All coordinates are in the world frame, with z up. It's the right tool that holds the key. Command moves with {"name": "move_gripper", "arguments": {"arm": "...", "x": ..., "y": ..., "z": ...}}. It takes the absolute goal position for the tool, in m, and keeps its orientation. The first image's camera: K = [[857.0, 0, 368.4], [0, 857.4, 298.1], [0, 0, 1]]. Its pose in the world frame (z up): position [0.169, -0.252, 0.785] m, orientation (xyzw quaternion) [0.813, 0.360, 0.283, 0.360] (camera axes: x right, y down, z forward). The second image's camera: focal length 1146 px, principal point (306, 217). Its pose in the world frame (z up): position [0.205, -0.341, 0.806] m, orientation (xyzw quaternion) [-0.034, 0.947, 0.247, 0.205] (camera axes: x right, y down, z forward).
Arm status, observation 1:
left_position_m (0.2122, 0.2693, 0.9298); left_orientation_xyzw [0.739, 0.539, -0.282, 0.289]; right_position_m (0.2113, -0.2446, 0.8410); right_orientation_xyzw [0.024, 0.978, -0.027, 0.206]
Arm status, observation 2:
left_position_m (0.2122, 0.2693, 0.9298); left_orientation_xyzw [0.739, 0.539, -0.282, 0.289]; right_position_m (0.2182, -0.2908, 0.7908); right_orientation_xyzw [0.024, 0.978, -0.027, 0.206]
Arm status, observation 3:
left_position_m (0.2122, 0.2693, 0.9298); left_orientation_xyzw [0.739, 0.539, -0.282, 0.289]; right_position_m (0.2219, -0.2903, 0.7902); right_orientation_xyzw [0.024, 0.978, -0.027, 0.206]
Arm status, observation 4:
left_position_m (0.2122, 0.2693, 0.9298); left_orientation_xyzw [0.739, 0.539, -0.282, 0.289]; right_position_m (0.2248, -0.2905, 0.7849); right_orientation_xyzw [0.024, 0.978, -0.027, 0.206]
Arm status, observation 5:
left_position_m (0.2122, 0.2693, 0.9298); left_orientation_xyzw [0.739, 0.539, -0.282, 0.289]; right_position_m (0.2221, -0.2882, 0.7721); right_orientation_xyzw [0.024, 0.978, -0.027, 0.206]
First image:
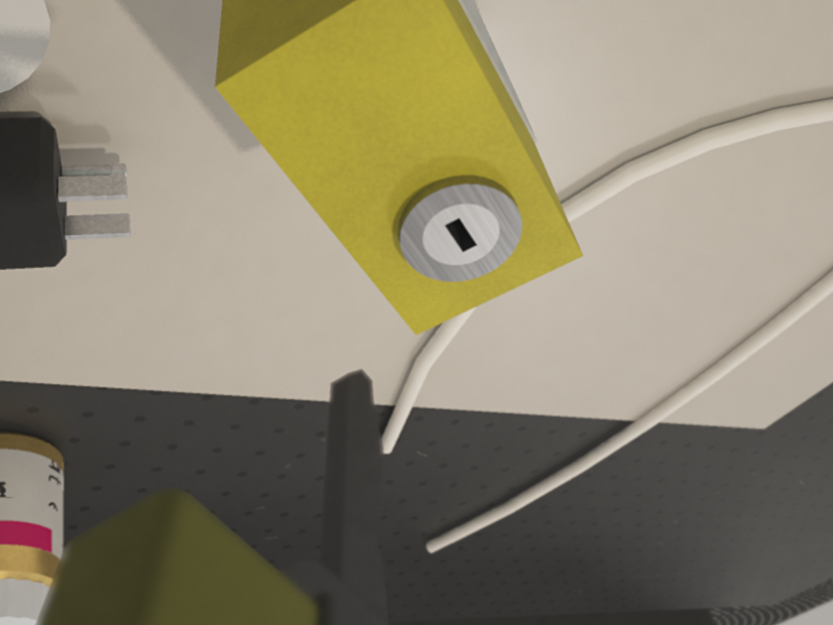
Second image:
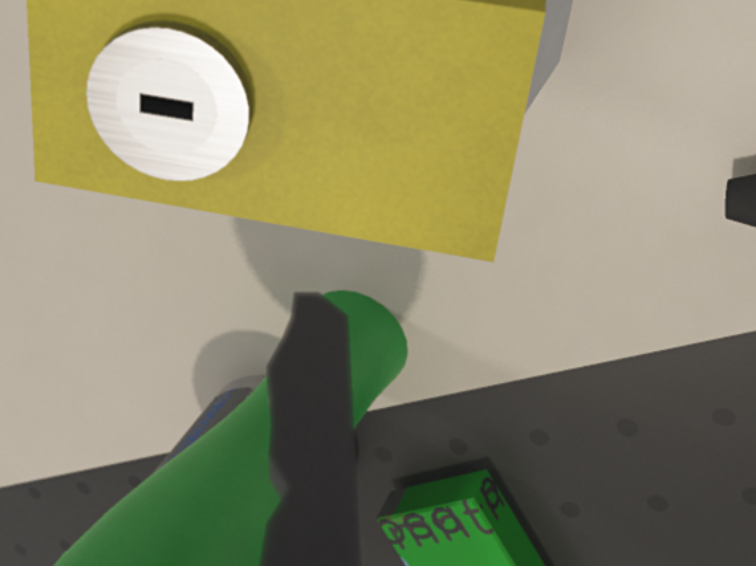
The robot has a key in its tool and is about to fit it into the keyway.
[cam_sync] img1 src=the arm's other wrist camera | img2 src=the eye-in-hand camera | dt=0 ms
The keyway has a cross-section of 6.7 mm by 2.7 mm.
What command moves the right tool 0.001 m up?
{"name": "move_gripper", "arguments": {"arm": "right", "x": 0.2221, "y": -0.2882, "z": 0.7731}}

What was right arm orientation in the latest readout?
[0.024, 0.978, -0.027, 0.206]

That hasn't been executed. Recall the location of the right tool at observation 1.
(0.2113, -0.2446, 0.8410)
